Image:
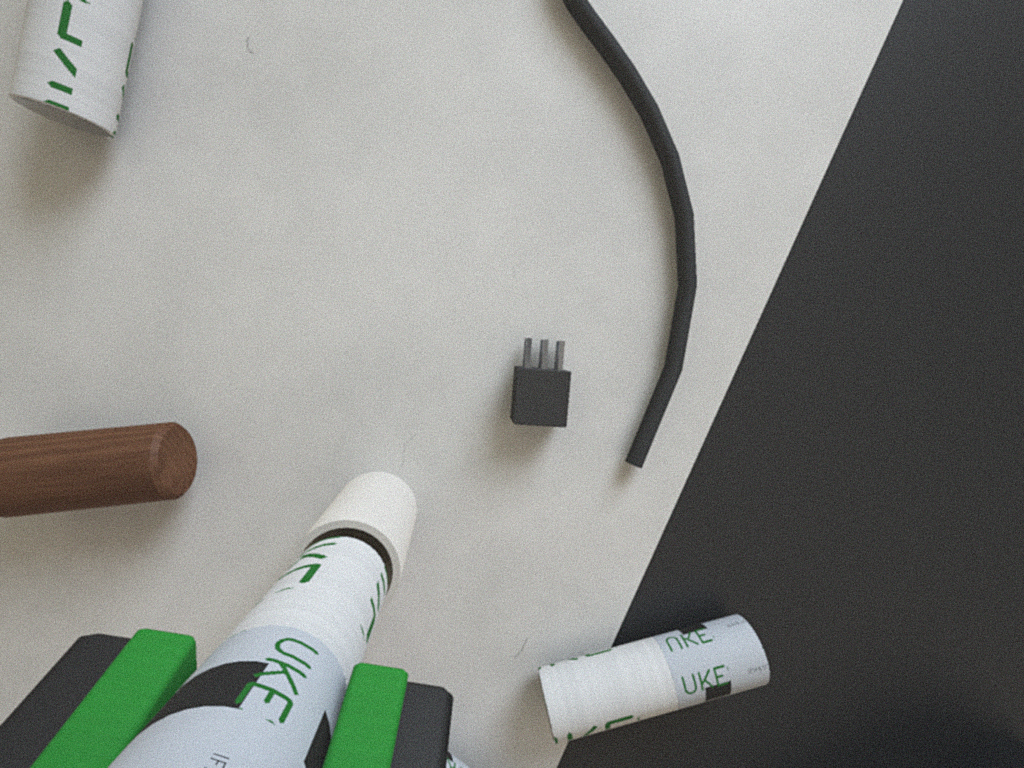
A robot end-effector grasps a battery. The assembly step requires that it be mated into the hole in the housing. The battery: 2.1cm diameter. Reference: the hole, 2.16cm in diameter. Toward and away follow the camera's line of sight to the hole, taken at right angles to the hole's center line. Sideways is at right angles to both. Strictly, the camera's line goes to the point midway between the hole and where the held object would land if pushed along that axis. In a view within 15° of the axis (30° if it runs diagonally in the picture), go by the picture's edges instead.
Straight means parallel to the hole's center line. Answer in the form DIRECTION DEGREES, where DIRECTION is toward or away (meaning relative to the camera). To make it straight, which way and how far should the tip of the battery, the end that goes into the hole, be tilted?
toward 3.4
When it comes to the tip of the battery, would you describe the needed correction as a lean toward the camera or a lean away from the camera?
Toward
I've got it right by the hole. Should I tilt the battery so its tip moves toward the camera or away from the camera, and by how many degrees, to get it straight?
Tip toward the camera, 3.4°
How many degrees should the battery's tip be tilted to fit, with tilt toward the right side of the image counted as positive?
-1.9°
